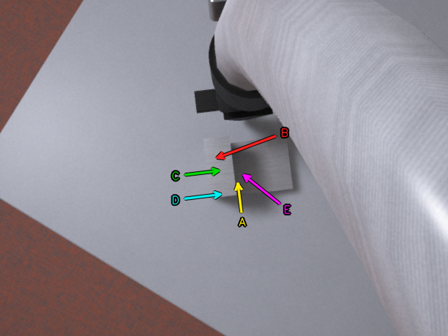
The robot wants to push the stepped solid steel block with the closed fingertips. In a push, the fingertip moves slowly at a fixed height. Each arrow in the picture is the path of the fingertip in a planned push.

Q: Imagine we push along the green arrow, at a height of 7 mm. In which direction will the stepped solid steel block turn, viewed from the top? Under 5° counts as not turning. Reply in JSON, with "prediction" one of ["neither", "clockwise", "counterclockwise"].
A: {"prediction": "neither"}
